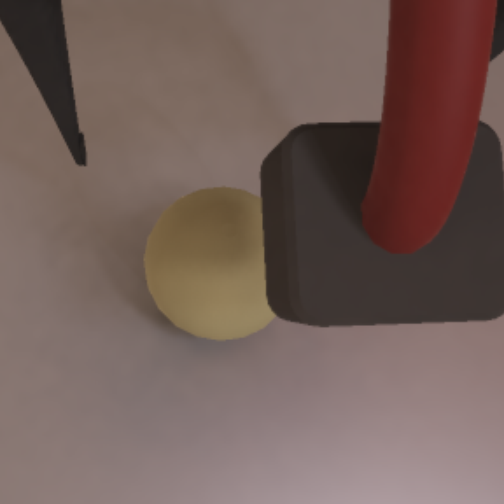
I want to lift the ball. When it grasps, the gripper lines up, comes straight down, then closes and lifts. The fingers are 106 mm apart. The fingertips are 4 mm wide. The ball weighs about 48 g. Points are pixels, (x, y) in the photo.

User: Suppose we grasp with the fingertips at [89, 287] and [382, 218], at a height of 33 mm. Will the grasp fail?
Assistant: No.
